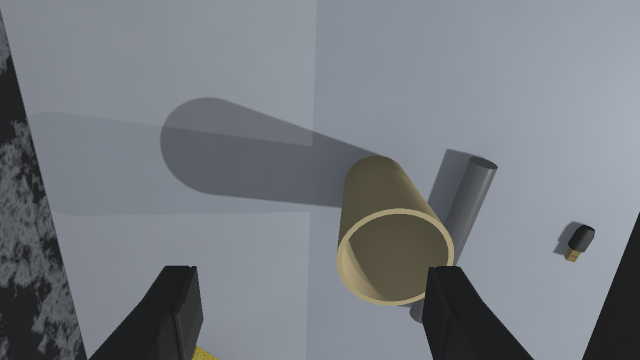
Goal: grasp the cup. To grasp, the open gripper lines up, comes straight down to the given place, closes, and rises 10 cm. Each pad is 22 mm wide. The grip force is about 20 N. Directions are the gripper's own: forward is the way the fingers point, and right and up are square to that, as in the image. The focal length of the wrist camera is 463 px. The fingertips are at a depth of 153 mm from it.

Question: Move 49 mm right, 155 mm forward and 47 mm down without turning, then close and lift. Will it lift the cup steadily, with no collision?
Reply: Yes.
